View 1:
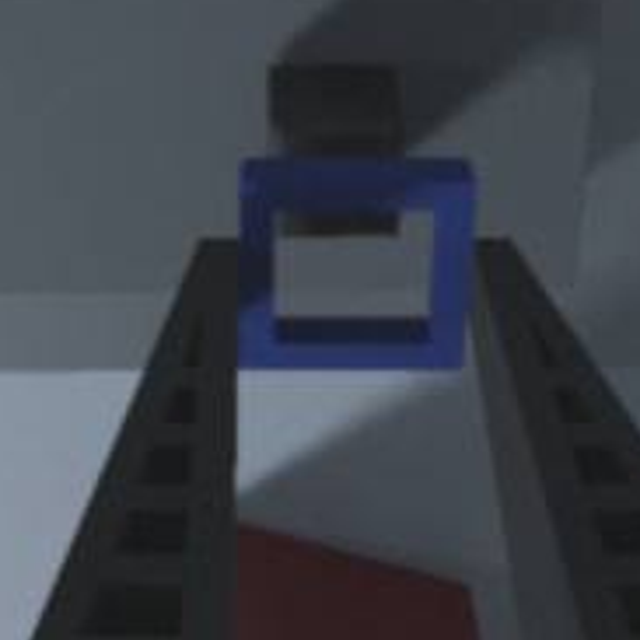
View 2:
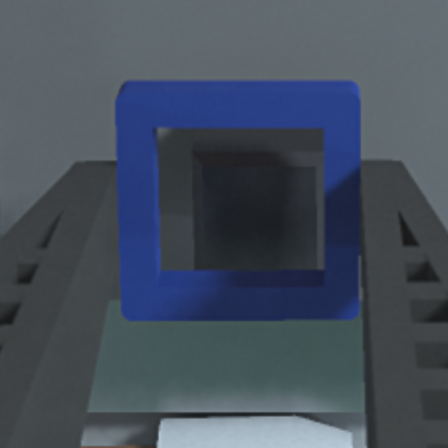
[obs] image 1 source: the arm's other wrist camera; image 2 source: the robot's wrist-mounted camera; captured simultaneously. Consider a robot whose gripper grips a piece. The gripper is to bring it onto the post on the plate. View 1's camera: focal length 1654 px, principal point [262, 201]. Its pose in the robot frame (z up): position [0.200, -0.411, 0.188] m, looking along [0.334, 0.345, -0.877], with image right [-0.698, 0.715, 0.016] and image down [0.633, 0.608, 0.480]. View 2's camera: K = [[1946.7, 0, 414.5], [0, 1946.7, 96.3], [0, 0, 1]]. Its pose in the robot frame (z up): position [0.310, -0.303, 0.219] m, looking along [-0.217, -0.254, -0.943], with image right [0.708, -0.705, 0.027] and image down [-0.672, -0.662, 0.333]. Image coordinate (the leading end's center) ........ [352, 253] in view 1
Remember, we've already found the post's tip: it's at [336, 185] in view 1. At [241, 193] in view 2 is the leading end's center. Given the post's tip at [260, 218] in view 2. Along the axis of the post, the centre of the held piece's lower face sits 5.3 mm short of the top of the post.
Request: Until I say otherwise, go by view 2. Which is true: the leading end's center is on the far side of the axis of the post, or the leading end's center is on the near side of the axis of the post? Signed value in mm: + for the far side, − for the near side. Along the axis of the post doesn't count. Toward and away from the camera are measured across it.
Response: -5
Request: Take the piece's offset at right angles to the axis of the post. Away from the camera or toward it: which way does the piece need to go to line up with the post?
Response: away
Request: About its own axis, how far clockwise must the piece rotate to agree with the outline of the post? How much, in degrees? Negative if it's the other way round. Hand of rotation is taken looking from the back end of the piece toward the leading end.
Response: 0.0
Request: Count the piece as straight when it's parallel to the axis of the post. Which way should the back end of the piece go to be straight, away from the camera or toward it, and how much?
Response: Away from the camera, 3.9 degrees.
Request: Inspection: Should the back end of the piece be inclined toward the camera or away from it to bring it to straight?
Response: The back end should be inclined 3.9° away from the camera.
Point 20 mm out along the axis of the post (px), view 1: [348, 289]
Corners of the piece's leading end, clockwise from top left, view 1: [239, 156], [473, 156], [458, 343], [240, 343]
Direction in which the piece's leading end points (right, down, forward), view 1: [0.00, -0.54, 0.84]
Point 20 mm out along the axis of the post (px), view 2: [249, 306]
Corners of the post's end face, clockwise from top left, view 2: [202, 166], [316, 166], [316, 270], [204, 270]
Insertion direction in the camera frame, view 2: [-0.03, -0.33, 0.94]
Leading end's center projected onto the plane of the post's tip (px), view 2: [244, 172]
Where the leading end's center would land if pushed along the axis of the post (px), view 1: [349, 227]
